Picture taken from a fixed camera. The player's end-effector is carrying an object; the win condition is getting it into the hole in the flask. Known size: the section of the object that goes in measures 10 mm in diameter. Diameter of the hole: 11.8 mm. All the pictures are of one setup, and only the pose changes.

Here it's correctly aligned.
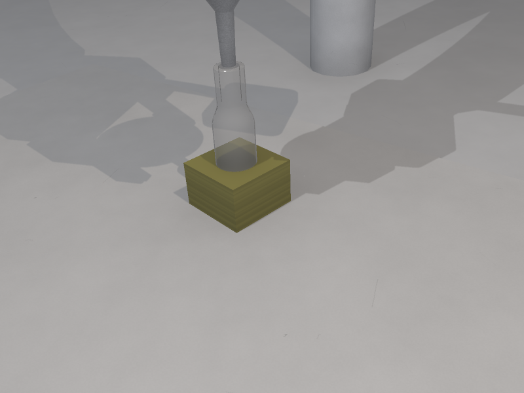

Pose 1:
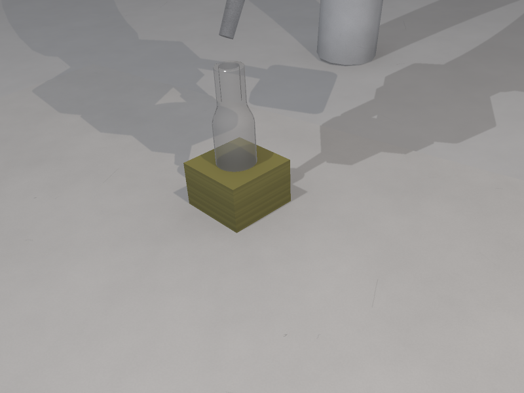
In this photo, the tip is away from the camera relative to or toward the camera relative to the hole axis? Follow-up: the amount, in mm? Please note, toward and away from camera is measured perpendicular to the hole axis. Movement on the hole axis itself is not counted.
Toward, 2 mm
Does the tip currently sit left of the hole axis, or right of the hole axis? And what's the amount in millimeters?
0 mm
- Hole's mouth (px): [228, 65]
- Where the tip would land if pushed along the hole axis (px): [228, 66]
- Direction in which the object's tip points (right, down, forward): [-0.27, 0.95, 0.17]
